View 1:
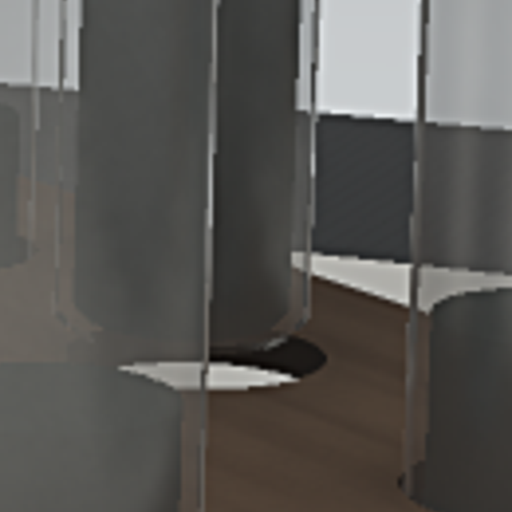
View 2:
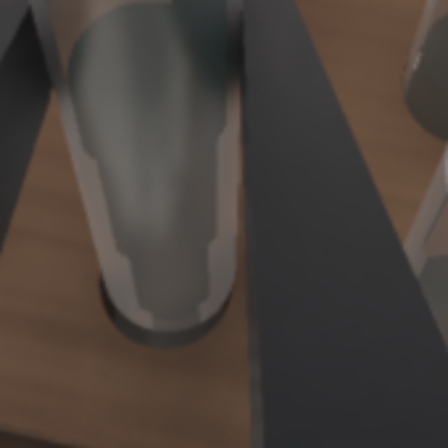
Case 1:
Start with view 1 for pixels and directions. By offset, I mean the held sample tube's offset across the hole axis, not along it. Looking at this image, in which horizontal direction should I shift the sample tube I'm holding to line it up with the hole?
To the right.
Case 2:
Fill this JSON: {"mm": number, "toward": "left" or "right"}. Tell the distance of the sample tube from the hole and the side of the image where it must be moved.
{"mm": 1.3, "toward": "right"}
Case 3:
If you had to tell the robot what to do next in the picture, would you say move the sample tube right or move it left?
I'd say move it right.
